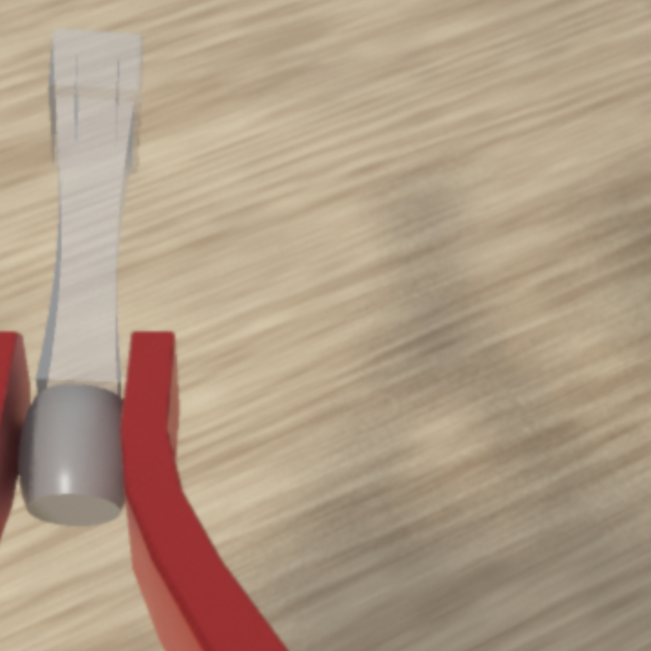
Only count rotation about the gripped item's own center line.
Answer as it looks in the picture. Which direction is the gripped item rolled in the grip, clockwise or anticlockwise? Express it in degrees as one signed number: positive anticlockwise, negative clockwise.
-6
